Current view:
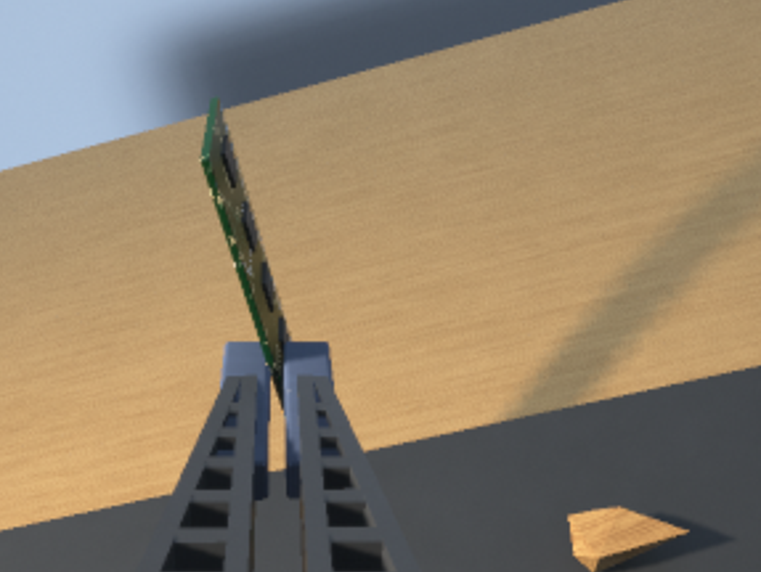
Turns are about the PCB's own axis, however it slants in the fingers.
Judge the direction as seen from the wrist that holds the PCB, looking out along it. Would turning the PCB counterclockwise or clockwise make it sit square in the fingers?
Clockwise

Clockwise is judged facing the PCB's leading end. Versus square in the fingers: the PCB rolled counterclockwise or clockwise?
Clockwise

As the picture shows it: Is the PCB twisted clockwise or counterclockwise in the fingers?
Counterclockwise

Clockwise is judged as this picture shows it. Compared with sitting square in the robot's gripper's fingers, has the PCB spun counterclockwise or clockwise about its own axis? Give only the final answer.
Counterclockwise
